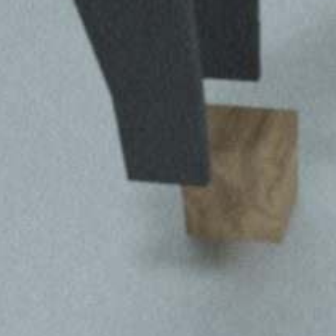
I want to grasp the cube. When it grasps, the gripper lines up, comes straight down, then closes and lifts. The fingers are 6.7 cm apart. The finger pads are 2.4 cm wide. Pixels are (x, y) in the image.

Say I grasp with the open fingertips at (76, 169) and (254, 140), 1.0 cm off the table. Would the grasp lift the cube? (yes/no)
no
